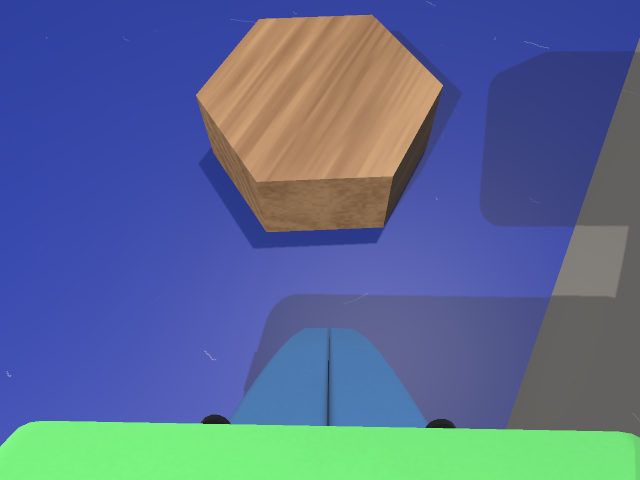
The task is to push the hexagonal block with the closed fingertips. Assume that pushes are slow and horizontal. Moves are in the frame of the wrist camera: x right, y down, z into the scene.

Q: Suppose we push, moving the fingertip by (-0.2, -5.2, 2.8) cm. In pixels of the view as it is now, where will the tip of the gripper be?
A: (322, 158)

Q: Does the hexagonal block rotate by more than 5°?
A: No.

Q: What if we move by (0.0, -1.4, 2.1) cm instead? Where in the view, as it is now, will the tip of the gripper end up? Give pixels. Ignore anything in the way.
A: (327, 277)
